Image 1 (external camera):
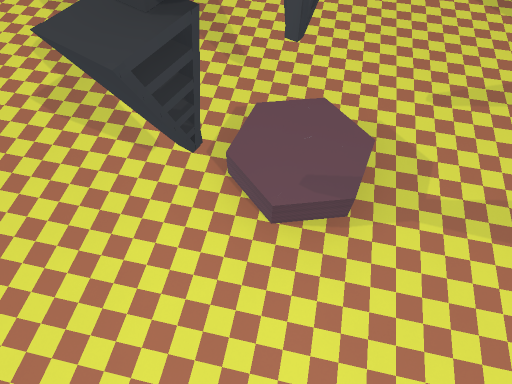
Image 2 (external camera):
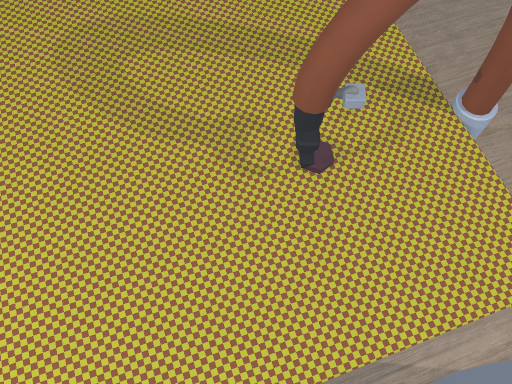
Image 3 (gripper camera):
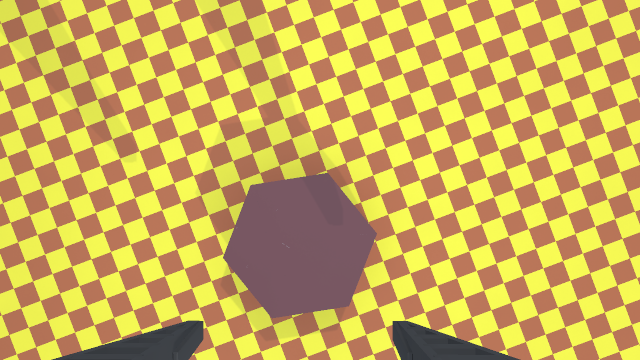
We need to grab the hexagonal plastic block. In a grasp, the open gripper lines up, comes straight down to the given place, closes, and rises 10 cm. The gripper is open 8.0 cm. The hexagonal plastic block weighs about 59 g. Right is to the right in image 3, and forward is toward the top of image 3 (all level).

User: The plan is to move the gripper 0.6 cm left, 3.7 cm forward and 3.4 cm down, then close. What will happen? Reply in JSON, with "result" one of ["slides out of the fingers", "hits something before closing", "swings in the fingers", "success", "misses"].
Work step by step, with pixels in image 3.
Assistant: Open fingertips: (212, 232) and (368, 232)
Their height above the table: 0.8 cm
Way in: a finger hits the hexagonal plastic block at (371, 227).
Answer: {"result": "hits something before closing"}

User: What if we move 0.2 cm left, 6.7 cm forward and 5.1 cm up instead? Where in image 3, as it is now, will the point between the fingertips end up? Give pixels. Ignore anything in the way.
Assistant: (280, 169)

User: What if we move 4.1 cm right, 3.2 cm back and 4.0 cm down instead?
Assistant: (379, 359)

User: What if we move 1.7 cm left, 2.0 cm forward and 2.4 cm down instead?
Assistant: (266, 270)

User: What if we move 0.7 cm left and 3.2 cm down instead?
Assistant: (287, 304)

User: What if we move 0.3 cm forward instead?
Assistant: (297, 323)

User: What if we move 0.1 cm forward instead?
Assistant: (297, 326)

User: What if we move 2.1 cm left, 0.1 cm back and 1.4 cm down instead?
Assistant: (253, 320)
